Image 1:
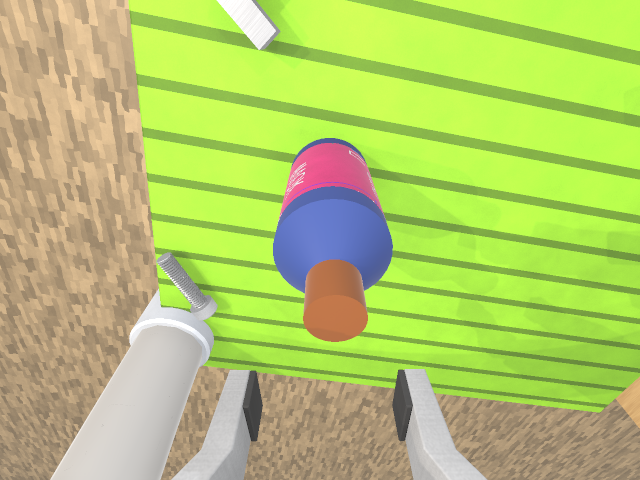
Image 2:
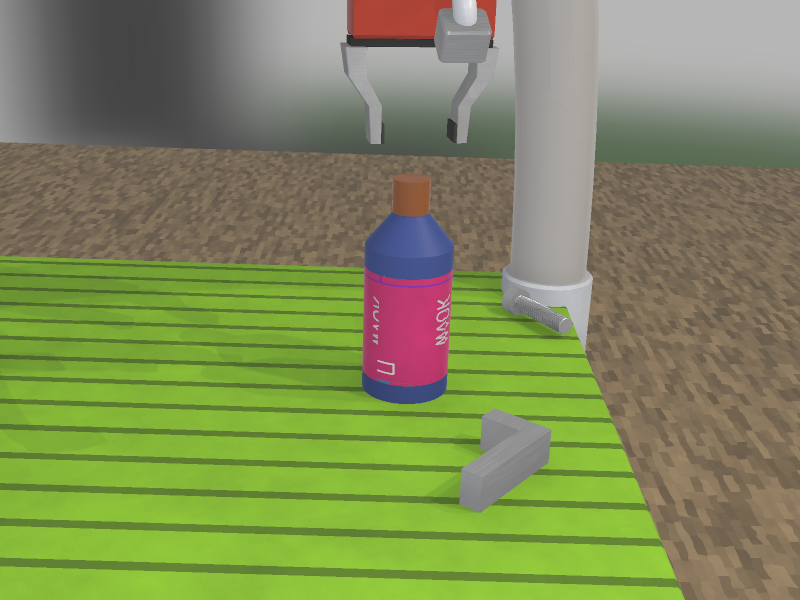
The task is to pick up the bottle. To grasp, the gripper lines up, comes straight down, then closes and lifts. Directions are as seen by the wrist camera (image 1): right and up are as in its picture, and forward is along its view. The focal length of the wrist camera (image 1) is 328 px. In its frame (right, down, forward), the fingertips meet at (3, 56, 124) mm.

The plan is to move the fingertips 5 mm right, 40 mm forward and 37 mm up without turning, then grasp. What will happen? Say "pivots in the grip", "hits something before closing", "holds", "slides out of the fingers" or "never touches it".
holds
